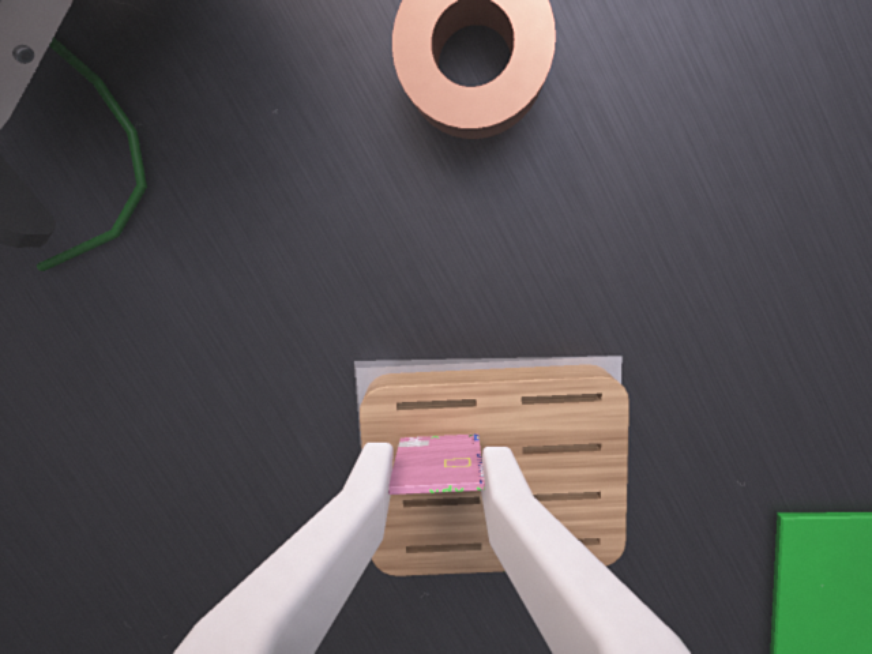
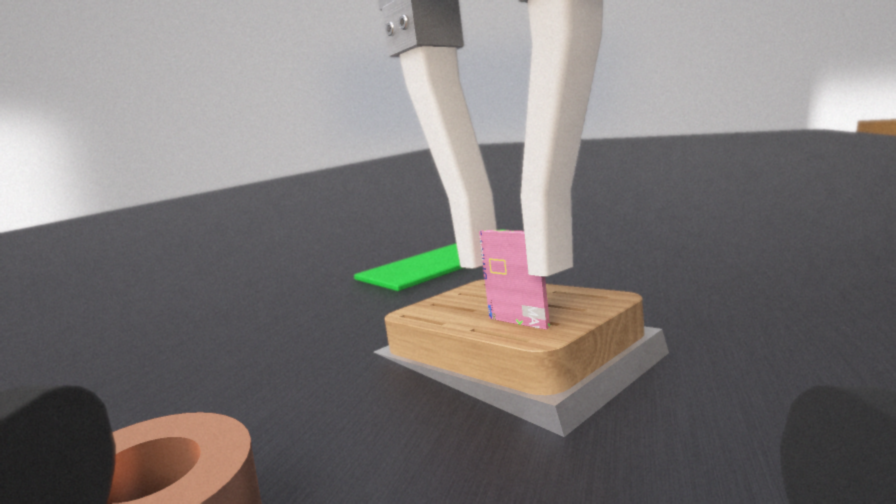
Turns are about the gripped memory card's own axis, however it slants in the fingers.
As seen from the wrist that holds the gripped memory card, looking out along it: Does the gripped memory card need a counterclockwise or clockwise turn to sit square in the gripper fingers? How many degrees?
Clockwise, 6°
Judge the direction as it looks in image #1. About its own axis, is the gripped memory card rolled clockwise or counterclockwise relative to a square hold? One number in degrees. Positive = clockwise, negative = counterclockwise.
-6
